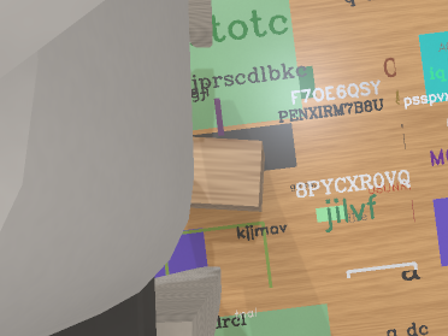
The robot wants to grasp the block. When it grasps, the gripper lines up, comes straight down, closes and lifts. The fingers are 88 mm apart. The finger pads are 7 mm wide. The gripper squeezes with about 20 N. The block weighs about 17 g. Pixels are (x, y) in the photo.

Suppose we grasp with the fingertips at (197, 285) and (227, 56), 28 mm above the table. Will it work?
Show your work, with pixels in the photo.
Way in: clear.
The fingers overlap it by 4 mm from their tips.
Width at the pads: 24 mm
Once gripped, the pads press on it head-on.
Weight: about 17 g
Center of mass: (218, 177), 1 mm horizontally from the middle of where it's gripped
The pads can hold that.
Answer: Yes
